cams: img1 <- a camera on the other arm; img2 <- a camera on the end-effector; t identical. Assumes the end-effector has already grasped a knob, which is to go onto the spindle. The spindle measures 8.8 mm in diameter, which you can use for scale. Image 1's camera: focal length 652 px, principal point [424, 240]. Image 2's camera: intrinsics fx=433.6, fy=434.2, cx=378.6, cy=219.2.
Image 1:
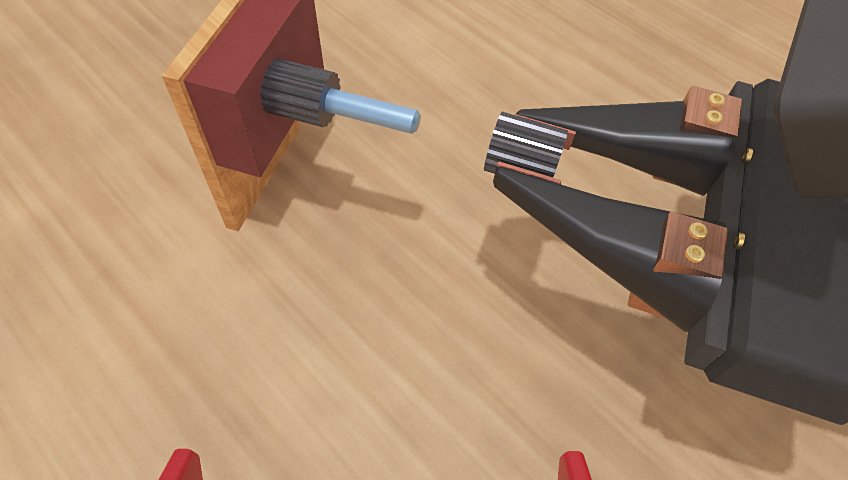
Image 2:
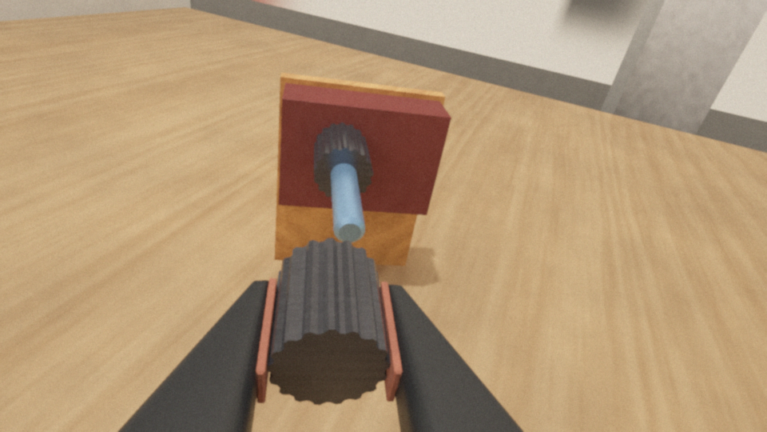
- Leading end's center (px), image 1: [492, 141]
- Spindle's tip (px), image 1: [418, 122]
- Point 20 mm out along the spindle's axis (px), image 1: [472, 136]
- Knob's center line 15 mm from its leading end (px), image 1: [536, 154]
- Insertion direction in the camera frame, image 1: [-0.95, -0.27, 0.16]
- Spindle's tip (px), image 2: [349, 232]
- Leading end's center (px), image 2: [328, 276]
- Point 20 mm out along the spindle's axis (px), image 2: [355, 281]
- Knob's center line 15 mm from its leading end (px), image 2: [329, 334]
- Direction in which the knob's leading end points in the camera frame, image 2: [-0.10, -0.59, 0.80]
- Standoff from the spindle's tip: 28.5 mm
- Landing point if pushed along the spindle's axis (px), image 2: [326, 204]
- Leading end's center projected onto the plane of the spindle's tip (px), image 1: [411, 120]

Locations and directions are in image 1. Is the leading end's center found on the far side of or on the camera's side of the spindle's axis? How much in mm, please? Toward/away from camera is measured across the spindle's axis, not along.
11.1 mm to the camera's side

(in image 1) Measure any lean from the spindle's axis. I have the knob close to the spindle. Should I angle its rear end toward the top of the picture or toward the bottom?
Top

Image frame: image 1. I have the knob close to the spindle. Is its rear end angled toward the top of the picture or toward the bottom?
Bottom
